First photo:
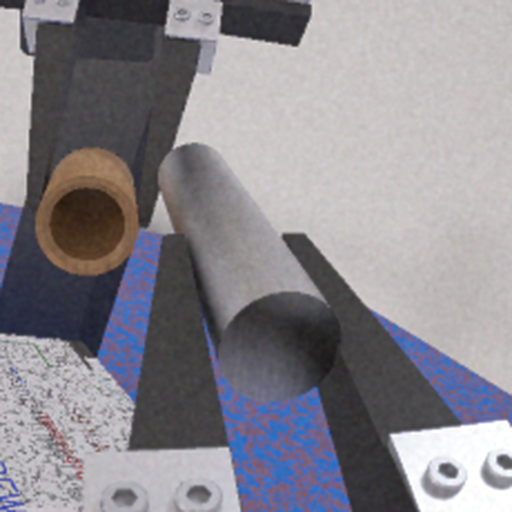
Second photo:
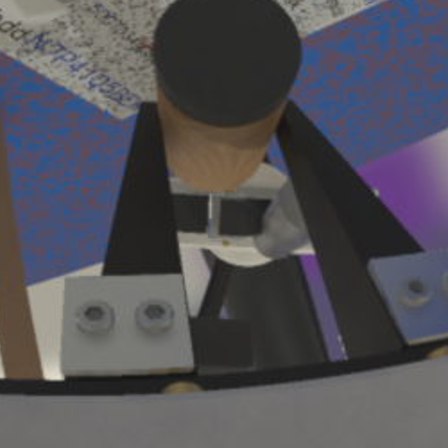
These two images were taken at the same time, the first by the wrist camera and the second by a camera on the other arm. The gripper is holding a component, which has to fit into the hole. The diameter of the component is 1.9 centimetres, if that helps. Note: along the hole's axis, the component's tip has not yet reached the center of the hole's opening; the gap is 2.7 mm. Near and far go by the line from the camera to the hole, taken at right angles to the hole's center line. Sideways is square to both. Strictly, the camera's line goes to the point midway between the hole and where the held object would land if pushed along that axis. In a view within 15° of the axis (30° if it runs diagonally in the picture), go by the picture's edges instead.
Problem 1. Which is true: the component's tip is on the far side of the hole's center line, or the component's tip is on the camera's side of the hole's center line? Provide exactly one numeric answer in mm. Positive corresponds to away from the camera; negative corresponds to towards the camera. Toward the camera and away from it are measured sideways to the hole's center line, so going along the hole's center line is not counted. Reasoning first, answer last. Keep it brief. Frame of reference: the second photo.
The second photo: tip at (314, 199), hole at (213, 141)
The first photo: tip at (193, 177), hole at (86, 226)
Let g be the gap along the axis, d the offset away from the second photo's camera, and s the offset to the right in the second photo
s ≈ 31.7 mm
In the second photo it looks 11.5 mm out along the axis: 0.35 g - 0.89 d + 0.28 s = 11.5
In the first photo it looks -16.7 mm out along the axis: 0.27 g + 0.82 d - 0.5 s = -16.7
Solving: g = 2.6 mm, d = -1.9 mm
Answer: -1.9
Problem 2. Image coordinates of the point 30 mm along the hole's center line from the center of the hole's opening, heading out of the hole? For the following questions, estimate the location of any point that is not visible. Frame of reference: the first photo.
(82, 261)
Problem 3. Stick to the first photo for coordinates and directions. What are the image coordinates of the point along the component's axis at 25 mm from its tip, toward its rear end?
(208, 207)
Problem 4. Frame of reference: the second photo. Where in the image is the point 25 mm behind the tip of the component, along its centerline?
(300, 213)
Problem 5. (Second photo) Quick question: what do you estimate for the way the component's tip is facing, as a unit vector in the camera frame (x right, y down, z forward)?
[-0.04, -0.34, -0.94]
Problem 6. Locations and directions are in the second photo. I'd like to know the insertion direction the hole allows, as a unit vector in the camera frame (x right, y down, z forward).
[0.01, -0.41, -0.91]
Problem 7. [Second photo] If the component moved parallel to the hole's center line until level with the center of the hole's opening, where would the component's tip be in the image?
(317, 196)
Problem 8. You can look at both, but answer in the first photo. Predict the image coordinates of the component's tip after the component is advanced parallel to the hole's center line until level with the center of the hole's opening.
(192, 175)
